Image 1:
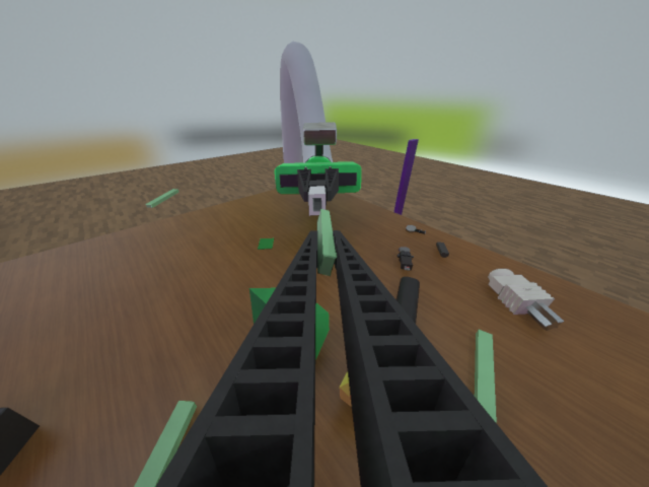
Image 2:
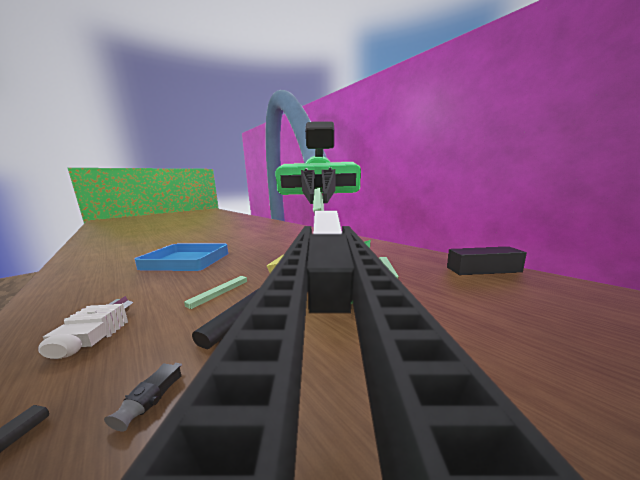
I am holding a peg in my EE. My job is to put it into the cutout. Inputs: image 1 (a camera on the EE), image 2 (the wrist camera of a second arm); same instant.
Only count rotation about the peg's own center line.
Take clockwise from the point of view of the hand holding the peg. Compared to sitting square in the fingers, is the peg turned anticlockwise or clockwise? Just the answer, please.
Clockwise
